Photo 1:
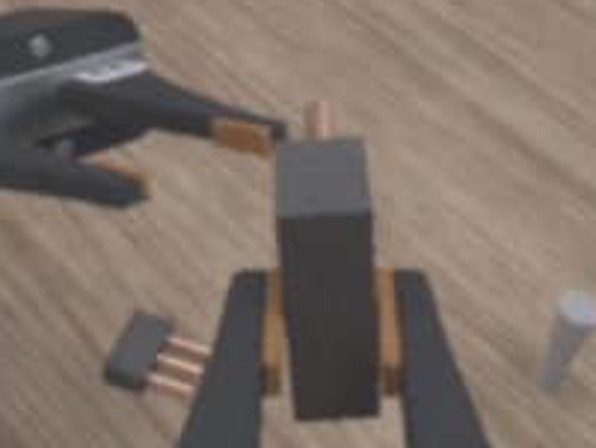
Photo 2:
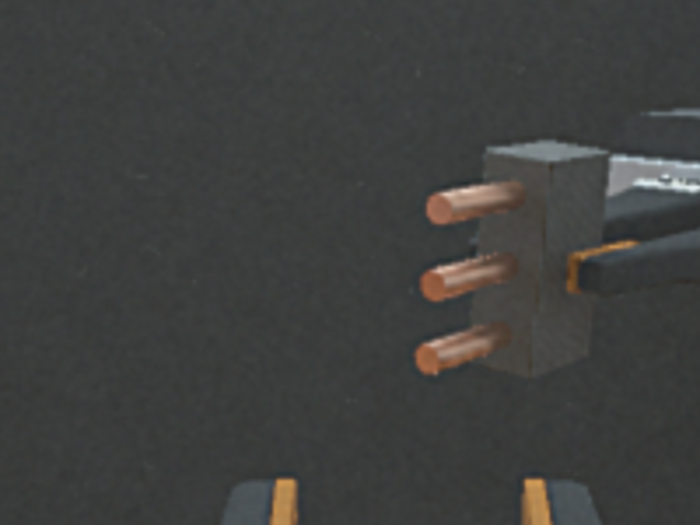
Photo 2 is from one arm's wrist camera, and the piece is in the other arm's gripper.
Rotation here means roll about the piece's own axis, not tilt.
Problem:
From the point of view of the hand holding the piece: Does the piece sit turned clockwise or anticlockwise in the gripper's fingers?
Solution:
Anticlockwise

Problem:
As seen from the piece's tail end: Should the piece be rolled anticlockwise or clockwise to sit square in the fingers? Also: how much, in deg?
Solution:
Clockwise, 4°

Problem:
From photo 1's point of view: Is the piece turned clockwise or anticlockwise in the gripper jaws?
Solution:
Anticlockwise

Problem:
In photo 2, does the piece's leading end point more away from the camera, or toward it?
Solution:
Toward

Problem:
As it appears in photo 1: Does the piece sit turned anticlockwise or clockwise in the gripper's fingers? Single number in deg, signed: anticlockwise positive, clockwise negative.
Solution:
4
